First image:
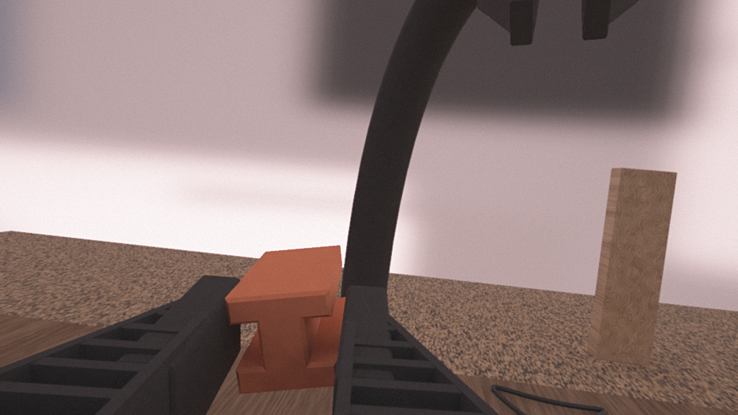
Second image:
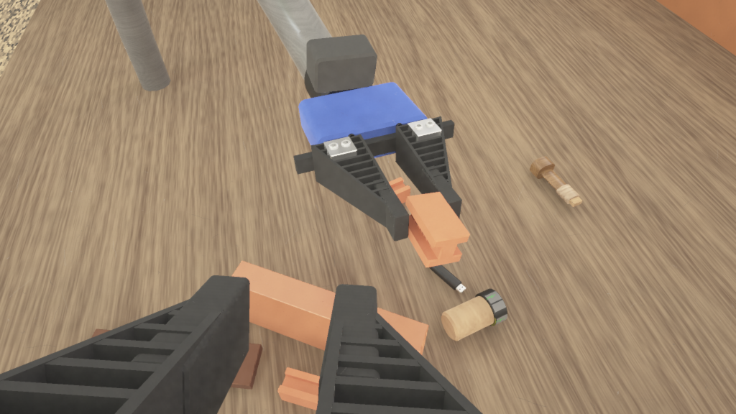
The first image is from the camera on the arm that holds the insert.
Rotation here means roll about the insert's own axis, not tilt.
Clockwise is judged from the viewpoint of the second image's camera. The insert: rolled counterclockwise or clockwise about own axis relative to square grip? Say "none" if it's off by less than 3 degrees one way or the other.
Clockwise
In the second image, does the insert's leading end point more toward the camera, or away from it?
Toward
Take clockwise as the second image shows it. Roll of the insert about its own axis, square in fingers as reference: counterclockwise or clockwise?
Clockwise
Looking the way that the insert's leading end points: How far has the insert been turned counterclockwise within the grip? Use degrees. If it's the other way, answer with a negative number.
9
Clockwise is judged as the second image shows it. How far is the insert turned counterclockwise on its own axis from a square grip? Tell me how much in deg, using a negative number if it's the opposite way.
-9
